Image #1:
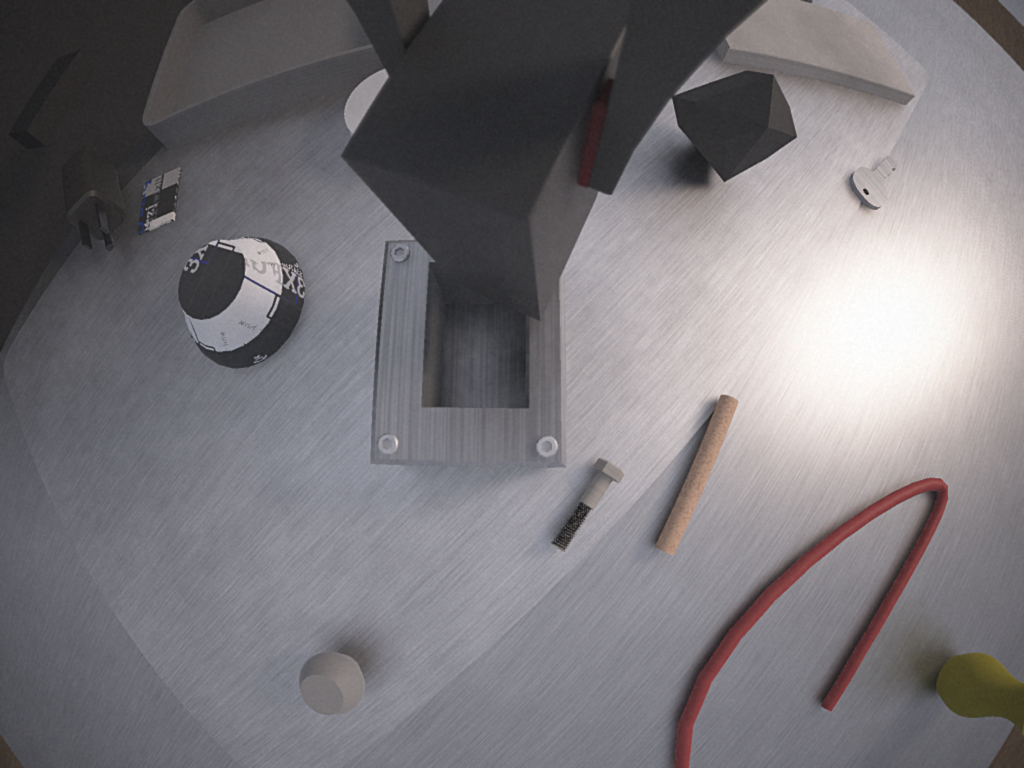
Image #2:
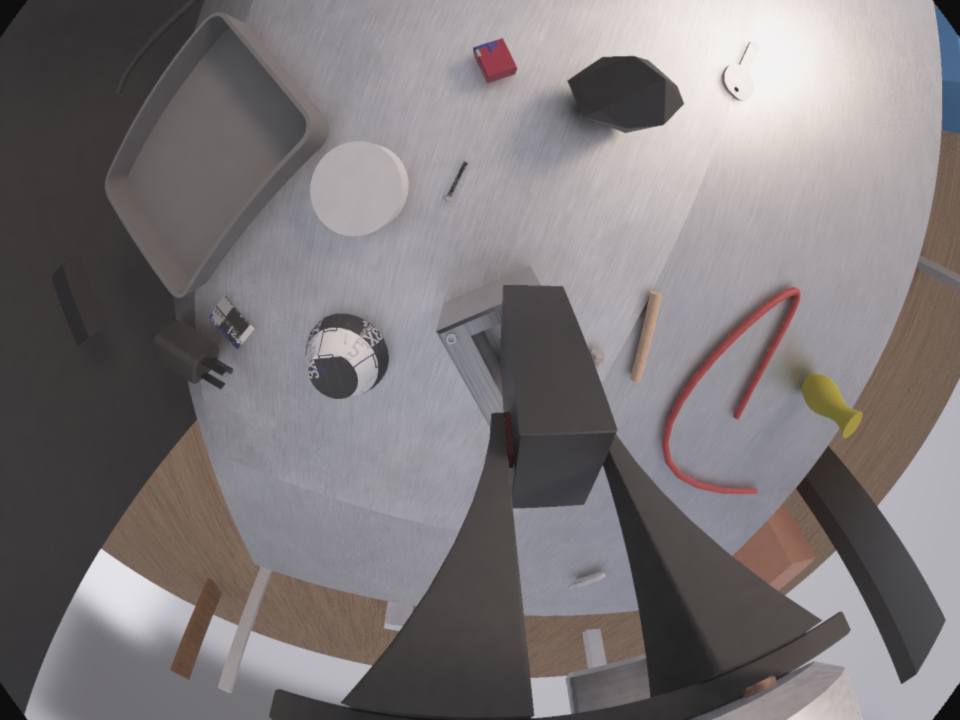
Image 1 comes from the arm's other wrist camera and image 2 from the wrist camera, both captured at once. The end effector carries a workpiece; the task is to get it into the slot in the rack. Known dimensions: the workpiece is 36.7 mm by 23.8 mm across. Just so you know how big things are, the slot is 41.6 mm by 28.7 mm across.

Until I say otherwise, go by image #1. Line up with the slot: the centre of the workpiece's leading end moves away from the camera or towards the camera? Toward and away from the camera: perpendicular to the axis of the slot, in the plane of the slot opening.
Towards
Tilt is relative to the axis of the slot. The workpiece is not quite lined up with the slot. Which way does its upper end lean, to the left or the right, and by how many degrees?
To the left, 4.7°
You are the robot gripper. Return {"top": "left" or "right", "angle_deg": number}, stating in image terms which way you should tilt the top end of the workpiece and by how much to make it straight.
{"top": "right", "angle_deg": 4.7}
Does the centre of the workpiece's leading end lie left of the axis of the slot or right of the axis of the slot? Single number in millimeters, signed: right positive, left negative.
14.8
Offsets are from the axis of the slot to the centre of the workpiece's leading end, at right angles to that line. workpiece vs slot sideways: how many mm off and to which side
14.8 mm, right
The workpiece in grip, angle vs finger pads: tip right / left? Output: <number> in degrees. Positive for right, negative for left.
-0.1
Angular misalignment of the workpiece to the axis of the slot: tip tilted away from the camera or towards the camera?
Away
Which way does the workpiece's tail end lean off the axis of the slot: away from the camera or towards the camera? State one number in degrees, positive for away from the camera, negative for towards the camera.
-8.9
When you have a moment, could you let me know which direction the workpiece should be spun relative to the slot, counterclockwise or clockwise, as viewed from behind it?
Counterclockwise
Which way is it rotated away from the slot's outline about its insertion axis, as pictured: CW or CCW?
CW
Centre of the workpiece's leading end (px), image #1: (527, 239)
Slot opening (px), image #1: (476, 331)
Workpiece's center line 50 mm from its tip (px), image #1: (513, 146)
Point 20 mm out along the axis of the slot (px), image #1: (470, 307)
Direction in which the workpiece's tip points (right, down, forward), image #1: [0.07, 0.01, 1.00]
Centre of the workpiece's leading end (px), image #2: (529, 324)
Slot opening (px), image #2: (516, 360)
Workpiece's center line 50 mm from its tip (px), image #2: (547, 413)
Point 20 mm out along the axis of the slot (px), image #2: (520, 383)
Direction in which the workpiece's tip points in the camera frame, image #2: [0.00, -0.63, 0.78]
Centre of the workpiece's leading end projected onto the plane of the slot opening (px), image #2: (525, 312)
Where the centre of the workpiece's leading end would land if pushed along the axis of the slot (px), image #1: (525, 260)
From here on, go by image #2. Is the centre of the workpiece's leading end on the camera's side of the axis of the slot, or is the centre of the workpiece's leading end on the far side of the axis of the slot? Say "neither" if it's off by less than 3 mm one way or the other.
Camera's side
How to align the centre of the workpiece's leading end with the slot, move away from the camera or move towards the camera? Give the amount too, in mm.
Away, 23.1 mm
